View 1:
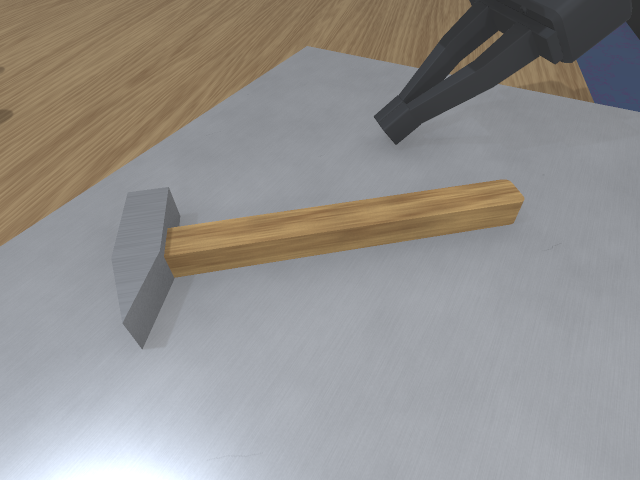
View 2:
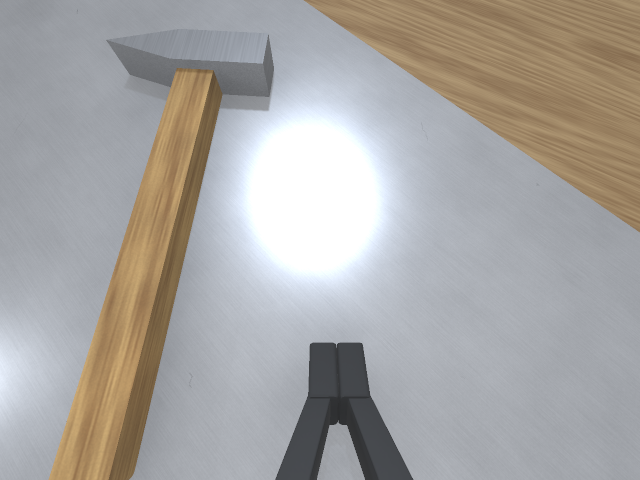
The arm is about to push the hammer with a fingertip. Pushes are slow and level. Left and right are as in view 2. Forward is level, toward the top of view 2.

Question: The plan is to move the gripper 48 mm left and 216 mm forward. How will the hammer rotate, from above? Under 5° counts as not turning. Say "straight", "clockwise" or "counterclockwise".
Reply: counterclockwise

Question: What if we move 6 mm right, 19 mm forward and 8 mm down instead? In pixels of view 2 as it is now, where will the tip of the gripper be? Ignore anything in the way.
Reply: (346, 313)

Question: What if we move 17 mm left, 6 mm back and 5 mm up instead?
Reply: (292, 374)

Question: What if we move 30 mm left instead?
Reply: (264, 357)
